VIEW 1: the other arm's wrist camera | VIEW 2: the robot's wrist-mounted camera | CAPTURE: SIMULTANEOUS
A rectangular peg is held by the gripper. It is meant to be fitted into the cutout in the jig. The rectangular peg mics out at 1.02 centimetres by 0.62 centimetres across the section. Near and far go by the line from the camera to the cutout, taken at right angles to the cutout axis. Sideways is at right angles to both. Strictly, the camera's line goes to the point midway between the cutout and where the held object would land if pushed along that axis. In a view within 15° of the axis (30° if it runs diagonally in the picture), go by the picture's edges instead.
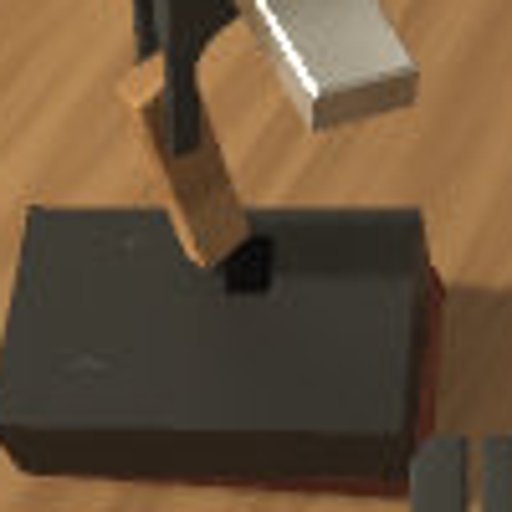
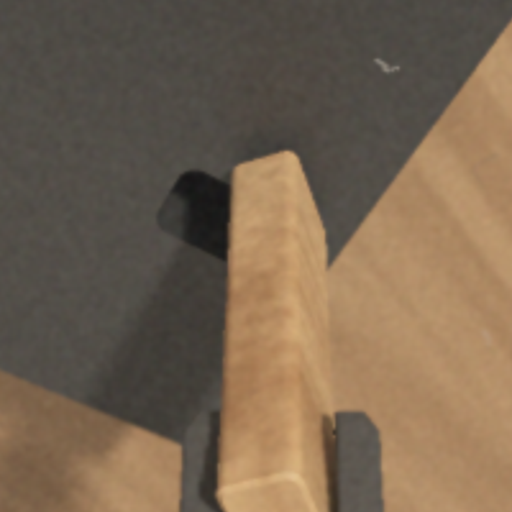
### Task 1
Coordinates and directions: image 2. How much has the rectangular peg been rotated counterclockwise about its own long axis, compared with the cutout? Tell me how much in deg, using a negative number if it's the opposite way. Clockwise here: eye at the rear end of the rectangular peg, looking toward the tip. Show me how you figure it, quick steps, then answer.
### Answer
Across its tip, its midline runs from [247, 212] to [311, 194]
Matched to the cutout, that would run from [262, 228] to [296, 177]
So it's rolled about 41° clockwise
So: -41
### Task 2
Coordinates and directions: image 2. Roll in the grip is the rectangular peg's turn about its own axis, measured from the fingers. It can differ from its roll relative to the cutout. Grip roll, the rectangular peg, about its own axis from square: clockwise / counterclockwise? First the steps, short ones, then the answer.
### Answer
Across its tip, its midline runs from [247, 212] to [311, 194]
Square in the fingers, that would run from [245, 203] to [313, 203]
So it's rolled about 18° counterclockwise
So: Counterclockwise
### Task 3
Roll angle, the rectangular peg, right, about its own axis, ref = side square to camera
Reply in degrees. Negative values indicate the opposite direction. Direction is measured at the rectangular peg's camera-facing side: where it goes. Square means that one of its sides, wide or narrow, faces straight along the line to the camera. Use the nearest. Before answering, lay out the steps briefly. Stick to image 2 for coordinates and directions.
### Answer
Across its tip, its midline runs from [247, 212] to [311, 194]
Square to the camera, that would run from [245, 203] to [313, 203]
So it's rolled about 19° left
So: -19
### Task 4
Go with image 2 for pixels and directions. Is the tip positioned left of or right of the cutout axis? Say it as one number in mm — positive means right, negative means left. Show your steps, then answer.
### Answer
Tip at [279, 203], cutout at [223, 222]
Gap along the axis ≈ 1.8 mm
Pushed straight in, it lands at [279, 192]
Its miss has a component of 55.5 px right
Scale that way ≈ 10.72 px/mm
Offset = 55.5 / 10.72 = 5.2 mm
So: 5.2
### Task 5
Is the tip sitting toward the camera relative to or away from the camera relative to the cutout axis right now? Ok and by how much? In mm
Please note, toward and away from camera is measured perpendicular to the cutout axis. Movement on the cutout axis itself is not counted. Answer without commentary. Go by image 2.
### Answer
Toward, 3.4 mm
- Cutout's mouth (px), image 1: [250, 264]
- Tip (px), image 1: [218, 242]
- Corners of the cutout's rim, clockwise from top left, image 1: [232, 234], [276, 235], [269, 295], [223, 294]
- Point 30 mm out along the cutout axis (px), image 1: [209, 150]
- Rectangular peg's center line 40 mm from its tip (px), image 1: [155, 81]
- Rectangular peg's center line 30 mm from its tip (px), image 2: [279, 423]
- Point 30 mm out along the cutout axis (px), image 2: [211, 438]
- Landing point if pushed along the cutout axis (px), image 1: [220, 249]
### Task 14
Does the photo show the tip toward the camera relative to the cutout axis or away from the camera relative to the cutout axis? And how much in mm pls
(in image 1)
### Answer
Away, 4.9 mm
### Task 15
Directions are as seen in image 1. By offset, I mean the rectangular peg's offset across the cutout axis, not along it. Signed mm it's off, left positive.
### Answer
3.8 mm
